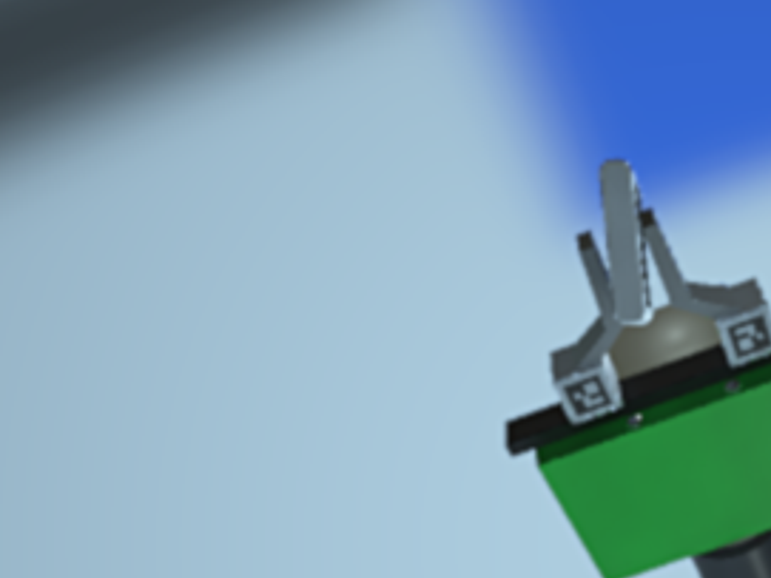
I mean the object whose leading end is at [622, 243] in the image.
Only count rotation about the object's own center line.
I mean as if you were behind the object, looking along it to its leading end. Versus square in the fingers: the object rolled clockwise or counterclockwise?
Counterclockwise

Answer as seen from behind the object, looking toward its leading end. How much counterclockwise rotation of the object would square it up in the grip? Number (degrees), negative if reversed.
-15

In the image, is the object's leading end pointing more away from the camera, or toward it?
Toward

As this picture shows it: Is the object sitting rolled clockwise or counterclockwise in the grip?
Clockwise
